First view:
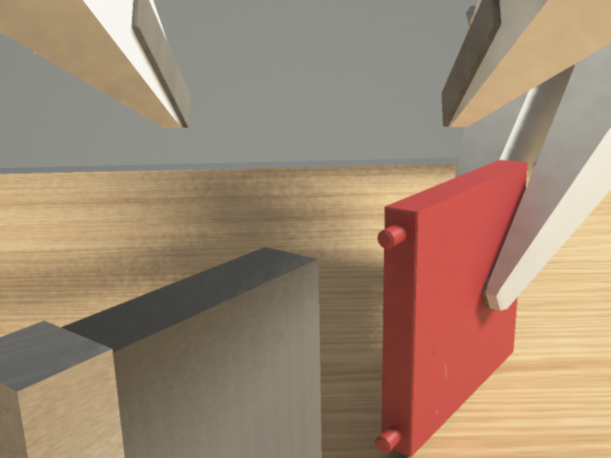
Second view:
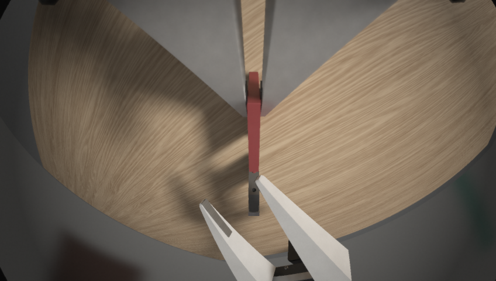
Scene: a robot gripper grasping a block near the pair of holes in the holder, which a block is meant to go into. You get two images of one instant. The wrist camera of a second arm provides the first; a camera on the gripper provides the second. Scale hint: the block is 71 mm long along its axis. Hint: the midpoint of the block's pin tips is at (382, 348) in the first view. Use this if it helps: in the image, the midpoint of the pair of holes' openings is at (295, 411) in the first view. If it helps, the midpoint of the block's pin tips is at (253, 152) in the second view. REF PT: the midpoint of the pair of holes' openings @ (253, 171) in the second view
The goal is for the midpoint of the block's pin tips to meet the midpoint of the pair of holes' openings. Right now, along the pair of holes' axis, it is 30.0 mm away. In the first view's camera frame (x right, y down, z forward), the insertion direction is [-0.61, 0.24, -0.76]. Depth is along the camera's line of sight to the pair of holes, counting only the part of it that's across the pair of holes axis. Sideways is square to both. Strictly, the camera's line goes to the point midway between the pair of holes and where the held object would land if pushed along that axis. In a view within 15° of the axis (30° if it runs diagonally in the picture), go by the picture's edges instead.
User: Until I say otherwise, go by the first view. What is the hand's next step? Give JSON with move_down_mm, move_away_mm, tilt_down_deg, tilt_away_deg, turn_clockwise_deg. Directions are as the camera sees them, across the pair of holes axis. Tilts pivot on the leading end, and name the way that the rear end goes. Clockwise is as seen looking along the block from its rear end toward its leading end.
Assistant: {"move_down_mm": 0.0, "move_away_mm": 0.0, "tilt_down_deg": 0, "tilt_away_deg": 0, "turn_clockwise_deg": 0}
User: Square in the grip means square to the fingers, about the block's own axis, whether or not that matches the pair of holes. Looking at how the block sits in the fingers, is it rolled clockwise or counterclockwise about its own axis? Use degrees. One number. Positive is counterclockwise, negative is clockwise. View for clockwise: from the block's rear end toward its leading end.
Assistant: 0
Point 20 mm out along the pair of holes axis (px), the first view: (357, 366)
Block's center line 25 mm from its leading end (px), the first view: (436, 309)
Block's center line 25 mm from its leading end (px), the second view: (253, 132)
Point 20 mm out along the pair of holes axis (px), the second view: (253, 159)
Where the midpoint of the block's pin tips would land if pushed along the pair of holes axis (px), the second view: (253, 171)
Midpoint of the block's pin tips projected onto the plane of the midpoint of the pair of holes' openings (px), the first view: (295, 411)
